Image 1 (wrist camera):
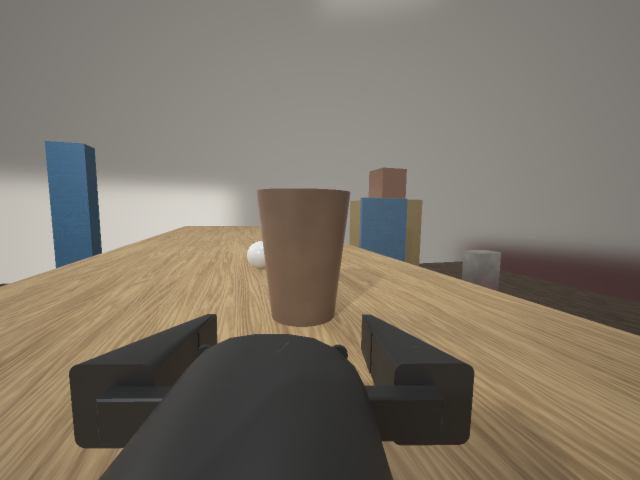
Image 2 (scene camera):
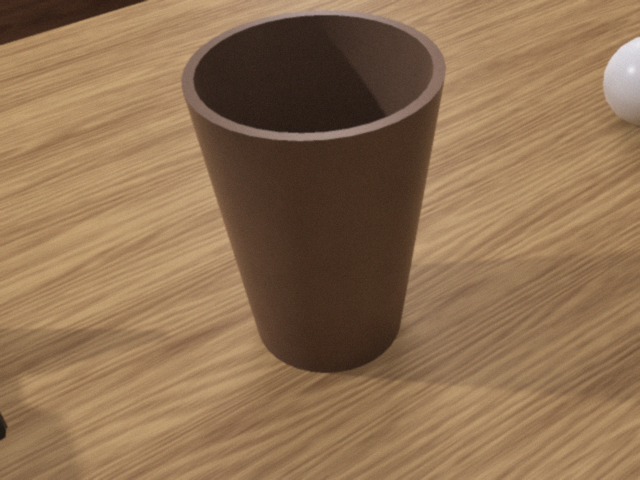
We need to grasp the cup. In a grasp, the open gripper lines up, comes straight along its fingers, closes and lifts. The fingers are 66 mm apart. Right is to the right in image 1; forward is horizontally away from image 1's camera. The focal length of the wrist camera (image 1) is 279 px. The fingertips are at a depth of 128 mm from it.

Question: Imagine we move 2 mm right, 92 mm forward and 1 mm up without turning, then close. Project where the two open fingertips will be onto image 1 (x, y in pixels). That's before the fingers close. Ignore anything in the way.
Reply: (262, 280) and (346, 280)

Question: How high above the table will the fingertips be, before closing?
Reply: 35 mm

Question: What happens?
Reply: It slips out as the fingers close.

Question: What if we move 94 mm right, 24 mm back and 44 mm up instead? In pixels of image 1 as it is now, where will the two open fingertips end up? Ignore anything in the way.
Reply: (455, 244) and (636, 246)

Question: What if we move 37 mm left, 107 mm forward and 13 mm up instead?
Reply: (219, 260) and (298, 260)

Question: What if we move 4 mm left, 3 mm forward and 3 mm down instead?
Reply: (210, 335) and (351, 335)

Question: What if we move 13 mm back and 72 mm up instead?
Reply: (199, 165) and (371, 168)

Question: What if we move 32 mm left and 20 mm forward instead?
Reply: (169, 314) and (295, 314)

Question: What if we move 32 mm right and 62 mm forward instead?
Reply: (298, 292) and (395, 293)

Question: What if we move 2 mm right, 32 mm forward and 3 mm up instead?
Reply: (240, 302) and (356, 302)
